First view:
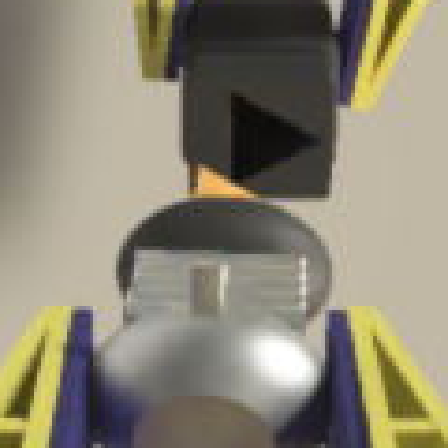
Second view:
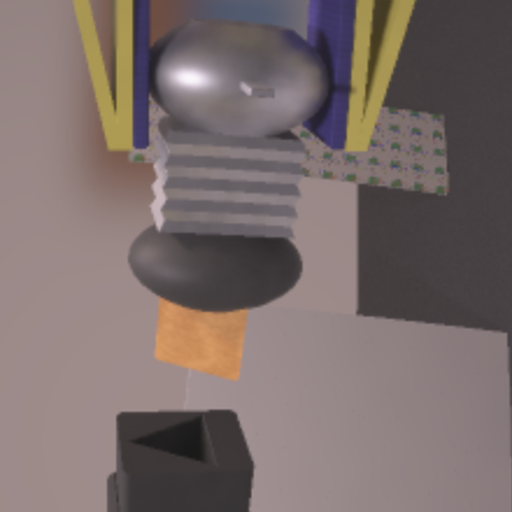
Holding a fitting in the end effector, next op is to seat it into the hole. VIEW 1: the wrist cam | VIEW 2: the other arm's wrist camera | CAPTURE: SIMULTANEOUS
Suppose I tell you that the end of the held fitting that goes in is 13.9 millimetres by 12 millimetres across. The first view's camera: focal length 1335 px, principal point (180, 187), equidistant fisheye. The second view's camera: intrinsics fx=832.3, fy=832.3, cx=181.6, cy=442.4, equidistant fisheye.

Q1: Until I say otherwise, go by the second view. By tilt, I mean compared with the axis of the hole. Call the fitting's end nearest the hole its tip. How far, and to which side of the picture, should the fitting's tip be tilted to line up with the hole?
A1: 2.1° to the right
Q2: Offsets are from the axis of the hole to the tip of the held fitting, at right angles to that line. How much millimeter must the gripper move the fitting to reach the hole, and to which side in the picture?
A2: 3 mm to the left
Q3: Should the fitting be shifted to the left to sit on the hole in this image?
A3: Yes
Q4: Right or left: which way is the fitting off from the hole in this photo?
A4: It's off to the right.
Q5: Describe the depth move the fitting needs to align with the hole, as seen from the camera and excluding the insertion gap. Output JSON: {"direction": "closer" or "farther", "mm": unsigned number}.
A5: {"direction": "closer", "mm": 7}
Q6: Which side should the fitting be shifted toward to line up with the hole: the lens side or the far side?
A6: the lens side
